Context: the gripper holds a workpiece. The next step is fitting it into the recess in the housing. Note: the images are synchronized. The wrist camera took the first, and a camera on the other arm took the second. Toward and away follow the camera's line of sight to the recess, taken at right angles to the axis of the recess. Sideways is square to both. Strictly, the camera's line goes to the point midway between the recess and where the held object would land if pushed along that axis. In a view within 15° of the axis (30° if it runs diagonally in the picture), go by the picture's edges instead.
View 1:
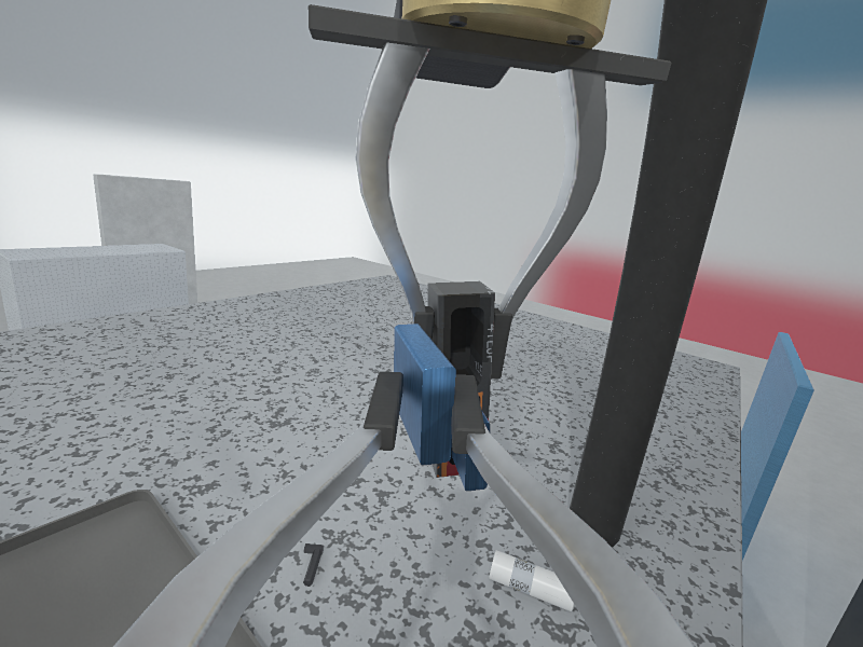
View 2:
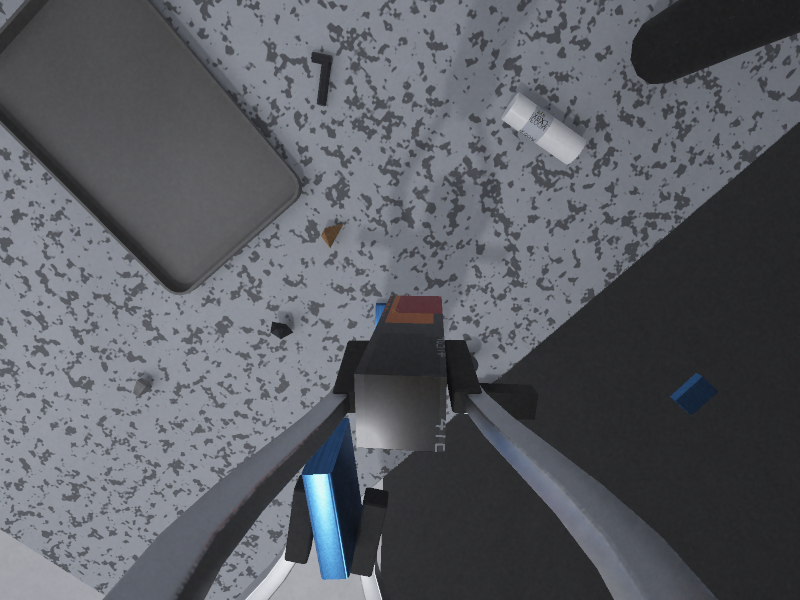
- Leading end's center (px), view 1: (406, 364)
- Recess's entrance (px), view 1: (466, 348)
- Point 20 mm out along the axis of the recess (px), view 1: (482, 370)
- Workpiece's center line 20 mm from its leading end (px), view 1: (421, 390)
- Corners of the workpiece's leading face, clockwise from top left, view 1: (394, 324), (420, 323), (417, 400), (393, 403)
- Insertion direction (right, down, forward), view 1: [-0.18, -0.31, 0.93]
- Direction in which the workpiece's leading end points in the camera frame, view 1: [-0.28, -0.30, 0.91]
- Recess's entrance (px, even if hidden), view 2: (408, 406)
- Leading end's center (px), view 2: (327, 443)
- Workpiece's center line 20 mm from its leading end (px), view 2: (336, 498)
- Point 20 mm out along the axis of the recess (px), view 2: (407, 465)
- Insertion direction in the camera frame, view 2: [0.00, -0.97, -0.25]
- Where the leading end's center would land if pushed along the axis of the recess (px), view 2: (325, 405)
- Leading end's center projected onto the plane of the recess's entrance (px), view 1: (401, 350)

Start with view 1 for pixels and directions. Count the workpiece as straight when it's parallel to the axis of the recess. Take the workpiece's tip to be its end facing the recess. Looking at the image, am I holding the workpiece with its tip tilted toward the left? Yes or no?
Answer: Yes

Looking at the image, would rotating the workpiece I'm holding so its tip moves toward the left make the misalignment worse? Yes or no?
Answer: Yes

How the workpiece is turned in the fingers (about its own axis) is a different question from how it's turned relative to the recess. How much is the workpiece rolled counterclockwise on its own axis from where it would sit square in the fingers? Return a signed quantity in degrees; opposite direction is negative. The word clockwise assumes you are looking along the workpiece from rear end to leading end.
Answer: 0

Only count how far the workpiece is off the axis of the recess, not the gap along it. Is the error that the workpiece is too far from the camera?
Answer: No

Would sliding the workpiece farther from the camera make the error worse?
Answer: No

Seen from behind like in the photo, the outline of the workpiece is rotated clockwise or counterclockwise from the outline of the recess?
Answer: clockwise

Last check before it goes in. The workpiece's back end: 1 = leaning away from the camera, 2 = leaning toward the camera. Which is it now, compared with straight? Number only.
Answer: 1

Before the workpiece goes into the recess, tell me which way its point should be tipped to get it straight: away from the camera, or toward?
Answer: Away
